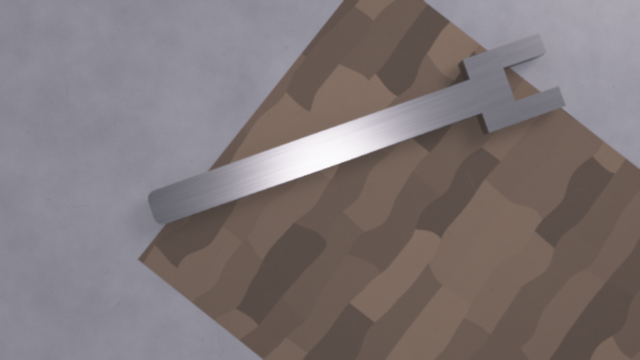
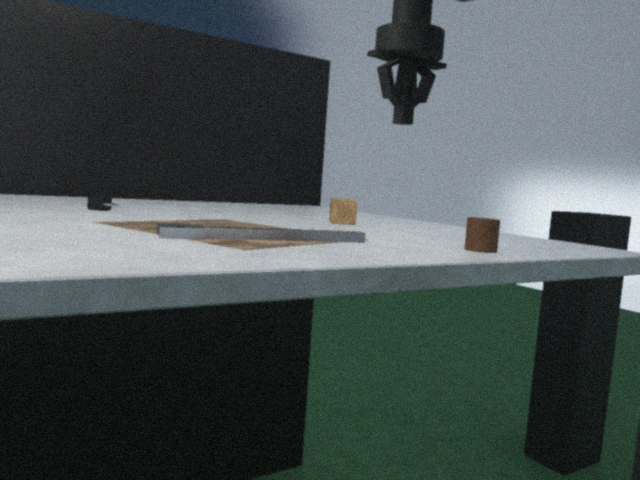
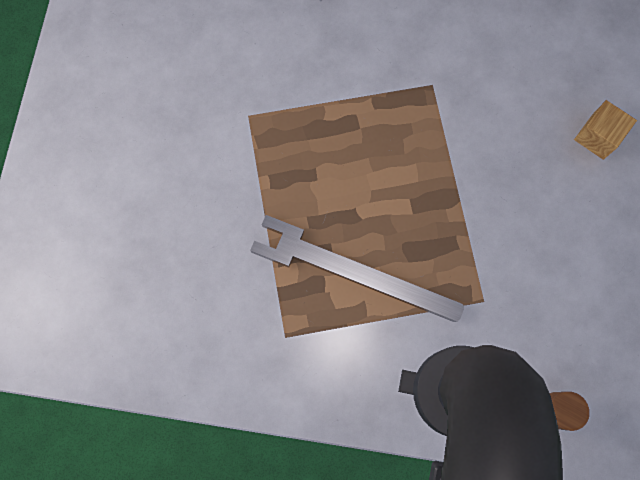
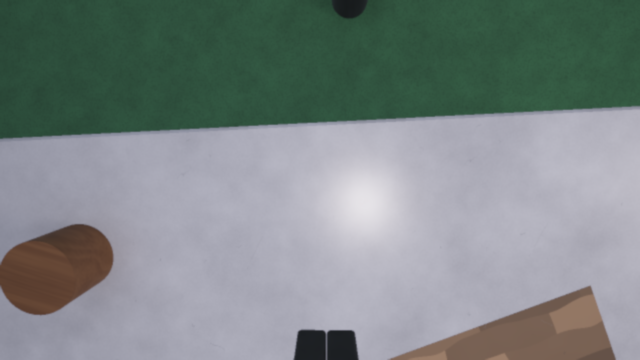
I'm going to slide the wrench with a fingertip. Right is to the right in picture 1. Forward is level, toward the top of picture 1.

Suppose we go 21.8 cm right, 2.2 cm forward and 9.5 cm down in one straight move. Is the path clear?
Yes
